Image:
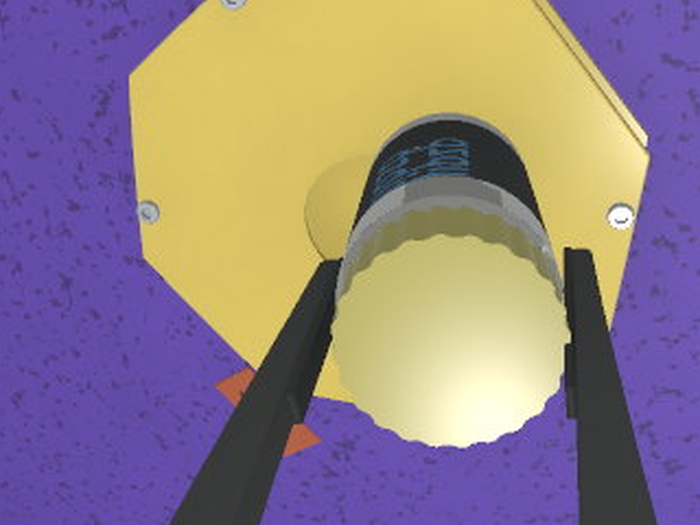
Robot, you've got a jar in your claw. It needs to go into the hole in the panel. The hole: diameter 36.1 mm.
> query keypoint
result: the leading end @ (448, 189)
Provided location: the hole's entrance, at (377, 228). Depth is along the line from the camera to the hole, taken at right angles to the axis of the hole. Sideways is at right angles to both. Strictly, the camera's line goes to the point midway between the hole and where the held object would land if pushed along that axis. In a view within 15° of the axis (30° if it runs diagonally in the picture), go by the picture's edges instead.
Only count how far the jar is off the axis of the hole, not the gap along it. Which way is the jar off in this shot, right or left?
It's off to the right.
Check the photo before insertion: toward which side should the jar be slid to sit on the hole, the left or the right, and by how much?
The left, 11.5 mm
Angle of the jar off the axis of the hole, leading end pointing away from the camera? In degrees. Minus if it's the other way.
14
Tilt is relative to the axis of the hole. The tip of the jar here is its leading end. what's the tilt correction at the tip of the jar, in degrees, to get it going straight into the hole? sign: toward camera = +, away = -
+14°
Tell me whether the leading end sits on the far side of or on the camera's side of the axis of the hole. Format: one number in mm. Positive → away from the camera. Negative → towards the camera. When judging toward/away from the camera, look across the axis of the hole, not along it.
-18.6
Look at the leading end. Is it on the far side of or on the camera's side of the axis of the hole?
camera's side
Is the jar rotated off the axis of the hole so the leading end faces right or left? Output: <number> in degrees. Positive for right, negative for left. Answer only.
-5
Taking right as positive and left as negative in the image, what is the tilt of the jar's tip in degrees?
-5°
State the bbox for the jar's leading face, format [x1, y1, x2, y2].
[377, 120, 518, 255]
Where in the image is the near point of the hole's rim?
(401, 163)
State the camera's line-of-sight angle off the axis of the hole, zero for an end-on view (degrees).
34°
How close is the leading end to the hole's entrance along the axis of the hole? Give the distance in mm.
4.0 mm
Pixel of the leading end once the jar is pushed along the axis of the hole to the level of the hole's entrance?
(451, 181)
